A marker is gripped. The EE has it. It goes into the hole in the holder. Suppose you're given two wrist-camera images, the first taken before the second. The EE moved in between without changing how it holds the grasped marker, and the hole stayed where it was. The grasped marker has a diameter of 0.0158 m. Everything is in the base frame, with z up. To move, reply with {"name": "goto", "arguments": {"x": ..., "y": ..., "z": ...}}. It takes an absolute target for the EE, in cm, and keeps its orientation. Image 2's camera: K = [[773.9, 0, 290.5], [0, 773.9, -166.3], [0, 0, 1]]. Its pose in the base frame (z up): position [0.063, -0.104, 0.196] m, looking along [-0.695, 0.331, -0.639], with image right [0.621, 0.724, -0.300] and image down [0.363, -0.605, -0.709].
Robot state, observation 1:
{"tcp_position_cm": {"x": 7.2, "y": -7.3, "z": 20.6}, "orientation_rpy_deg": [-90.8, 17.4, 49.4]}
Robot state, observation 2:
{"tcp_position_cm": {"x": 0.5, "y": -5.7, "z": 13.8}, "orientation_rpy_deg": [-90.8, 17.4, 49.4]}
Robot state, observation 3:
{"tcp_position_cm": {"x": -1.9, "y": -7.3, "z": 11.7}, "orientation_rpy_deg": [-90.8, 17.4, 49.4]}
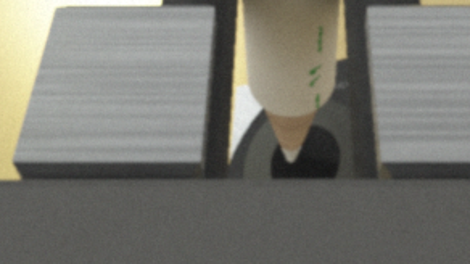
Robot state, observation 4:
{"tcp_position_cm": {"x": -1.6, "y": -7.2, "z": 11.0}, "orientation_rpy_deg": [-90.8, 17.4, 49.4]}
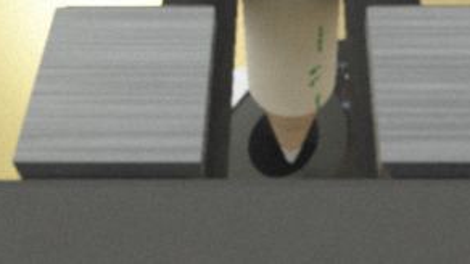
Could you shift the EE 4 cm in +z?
{"name": "goto", "arguments": {"x": -1.6, "y": -7.2, "z": 15.0}}
